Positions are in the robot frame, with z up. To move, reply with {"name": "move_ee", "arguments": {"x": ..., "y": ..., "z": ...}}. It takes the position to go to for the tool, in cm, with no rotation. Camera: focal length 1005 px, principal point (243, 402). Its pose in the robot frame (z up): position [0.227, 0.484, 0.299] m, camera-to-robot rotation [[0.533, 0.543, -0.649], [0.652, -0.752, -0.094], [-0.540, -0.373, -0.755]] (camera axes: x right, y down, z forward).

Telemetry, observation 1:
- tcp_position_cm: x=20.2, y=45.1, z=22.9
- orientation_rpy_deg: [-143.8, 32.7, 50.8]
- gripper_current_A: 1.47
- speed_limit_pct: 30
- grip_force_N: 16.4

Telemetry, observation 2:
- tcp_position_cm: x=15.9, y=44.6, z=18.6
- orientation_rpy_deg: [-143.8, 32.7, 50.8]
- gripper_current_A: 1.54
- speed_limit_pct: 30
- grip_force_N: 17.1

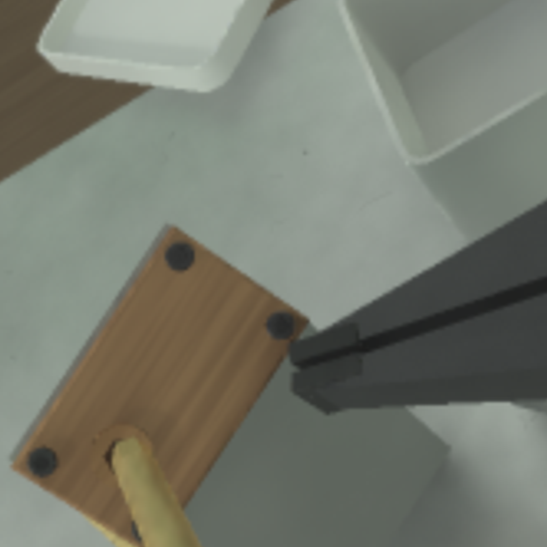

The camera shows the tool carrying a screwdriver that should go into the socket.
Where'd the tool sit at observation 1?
x=20.2, y=45.1, z=22.9
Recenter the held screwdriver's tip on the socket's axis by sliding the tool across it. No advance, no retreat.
{"name": "move_ee", "arguments": {"x": 16.0, "y": 44.2, "z": 18.6}}
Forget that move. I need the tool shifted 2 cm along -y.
{"name": "move_ee", "arguments": {"x": 15.9, "y": 42.6, "z": 18.6}}
